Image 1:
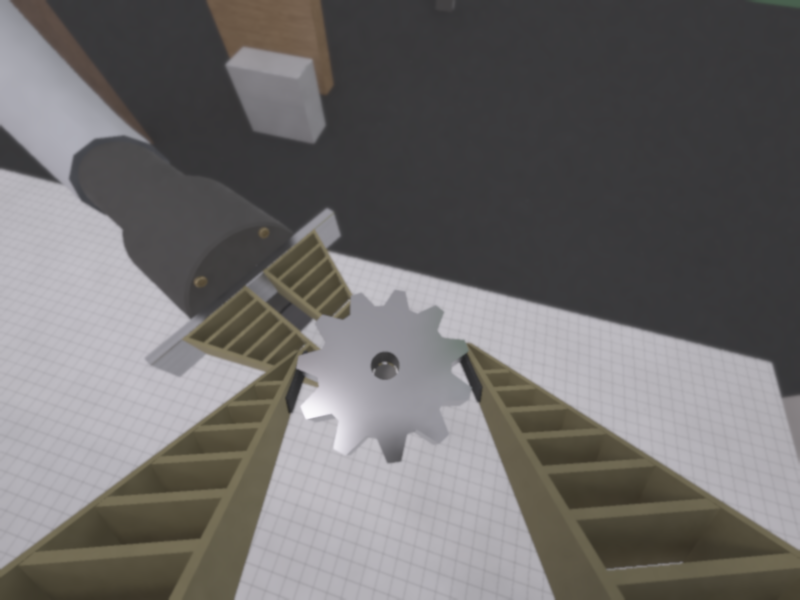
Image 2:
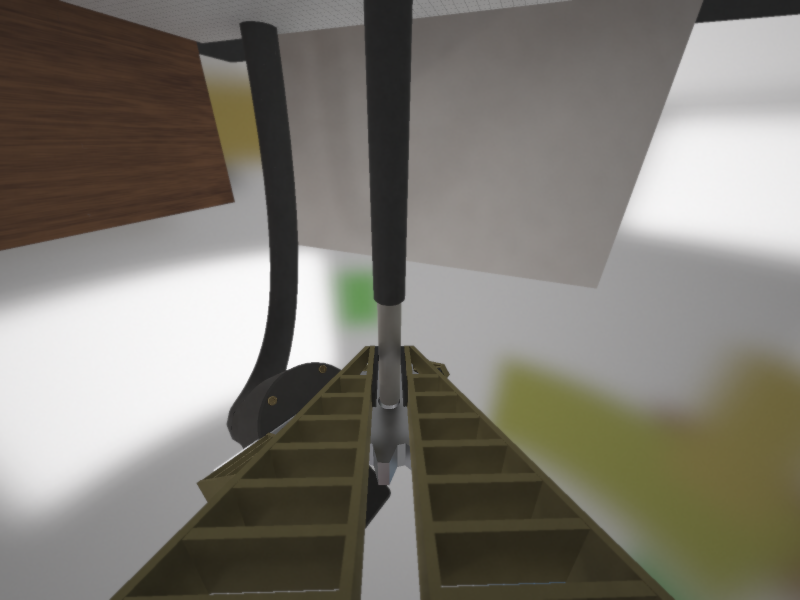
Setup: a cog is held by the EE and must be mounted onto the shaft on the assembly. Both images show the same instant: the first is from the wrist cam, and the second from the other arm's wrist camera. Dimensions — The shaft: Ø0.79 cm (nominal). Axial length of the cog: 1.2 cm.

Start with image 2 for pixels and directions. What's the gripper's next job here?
It's lined up and straight, so push it straight on.
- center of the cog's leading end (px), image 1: (385,375)
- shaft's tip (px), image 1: (385,375)
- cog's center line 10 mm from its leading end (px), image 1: (385,367)
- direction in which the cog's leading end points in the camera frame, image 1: [-0.03, 0.43, 0.90]
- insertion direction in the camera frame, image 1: [-0.03, 0.43, 0.90]
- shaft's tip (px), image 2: (389,397)
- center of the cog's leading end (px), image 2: (389,400)
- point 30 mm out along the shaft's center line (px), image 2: (389,446)
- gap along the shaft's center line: 1.7 mm
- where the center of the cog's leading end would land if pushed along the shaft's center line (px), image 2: (389,397)
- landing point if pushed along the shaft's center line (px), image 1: (385,376)
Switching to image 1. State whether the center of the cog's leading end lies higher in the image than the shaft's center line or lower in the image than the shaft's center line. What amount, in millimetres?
lower, 0.4 mm
